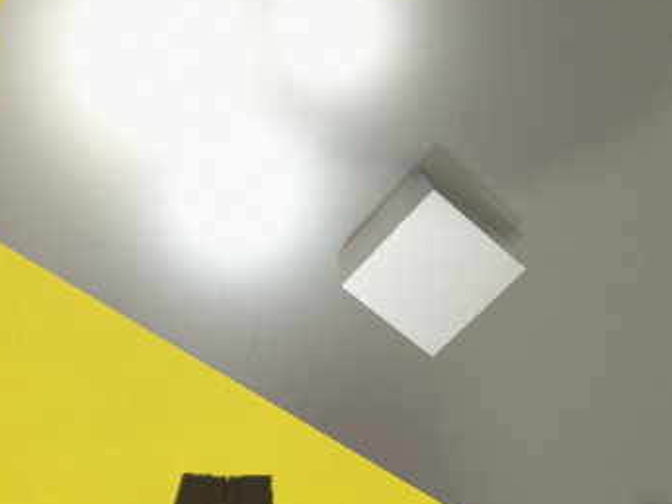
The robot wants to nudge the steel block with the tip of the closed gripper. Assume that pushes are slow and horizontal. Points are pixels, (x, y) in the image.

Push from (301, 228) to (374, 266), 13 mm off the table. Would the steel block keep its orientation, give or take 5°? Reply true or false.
false
